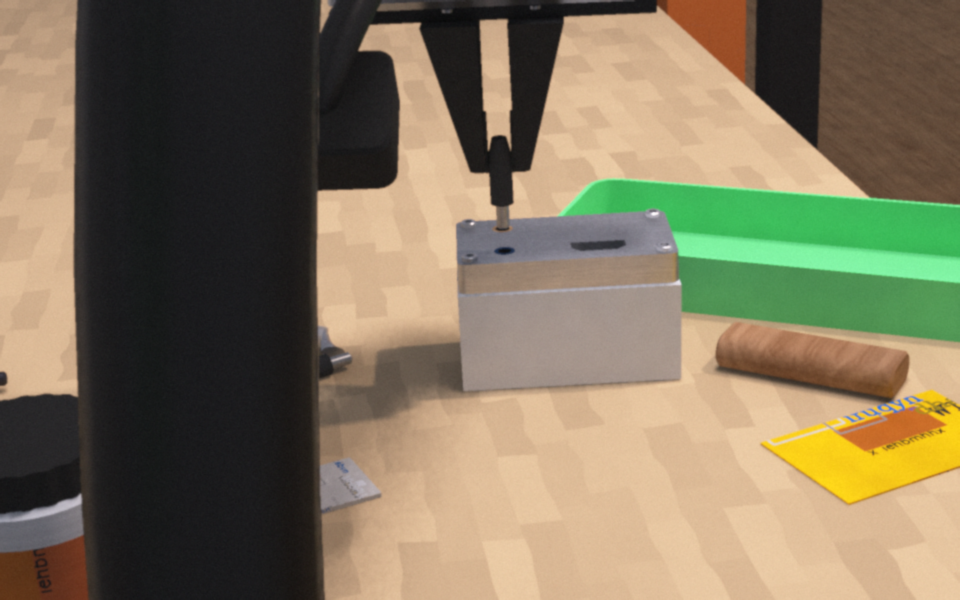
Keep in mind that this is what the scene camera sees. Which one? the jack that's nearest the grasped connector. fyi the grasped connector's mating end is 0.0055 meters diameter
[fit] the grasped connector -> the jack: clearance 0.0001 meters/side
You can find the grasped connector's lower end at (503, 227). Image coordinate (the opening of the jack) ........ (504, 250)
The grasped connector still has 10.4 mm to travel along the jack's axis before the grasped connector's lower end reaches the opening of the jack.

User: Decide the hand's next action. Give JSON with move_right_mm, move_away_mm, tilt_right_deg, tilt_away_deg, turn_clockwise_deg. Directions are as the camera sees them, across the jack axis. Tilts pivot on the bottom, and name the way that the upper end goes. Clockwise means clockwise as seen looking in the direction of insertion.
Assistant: {"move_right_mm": 0.0, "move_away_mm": 0.0, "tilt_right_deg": 0, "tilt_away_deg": 0, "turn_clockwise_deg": 0}
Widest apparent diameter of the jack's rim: 14 px
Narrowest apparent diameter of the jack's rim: 5 px
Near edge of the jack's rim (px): (504, 253)
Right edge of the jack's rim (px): (511, 250)
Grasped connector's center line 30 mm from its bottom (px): (500, 159)
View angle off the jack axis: 68 degrees
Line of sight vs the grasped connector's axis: 69 degrees
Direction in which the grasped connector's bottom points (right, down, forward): [0.05, 0.92, 0.39]
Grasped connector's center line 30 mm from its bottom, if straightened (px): (500, 159)
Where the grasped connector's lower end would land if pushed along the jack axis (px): (504, 250)
